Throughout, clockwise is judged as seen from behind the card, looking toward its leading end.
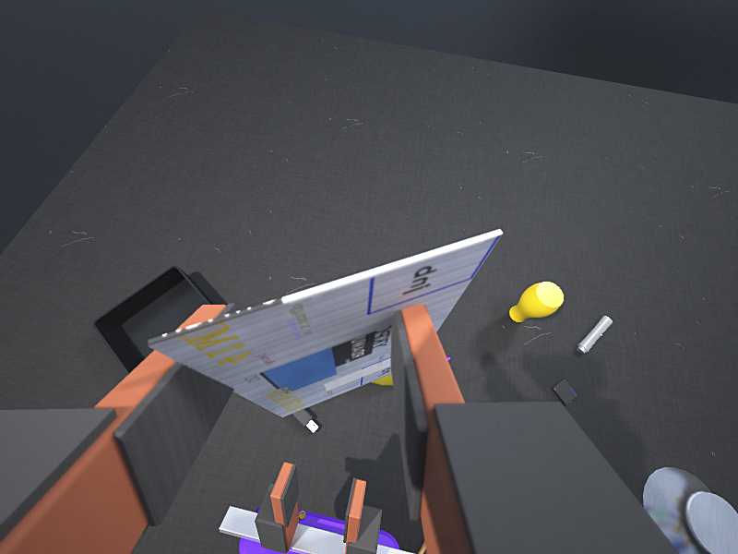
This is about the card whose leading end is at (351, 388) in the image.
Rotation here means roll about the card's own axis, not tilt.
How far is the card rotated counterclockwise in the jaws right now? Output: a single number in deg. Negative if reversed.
21

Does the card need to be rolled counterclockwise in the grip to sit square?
no

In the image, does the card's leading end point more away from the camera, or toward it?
away
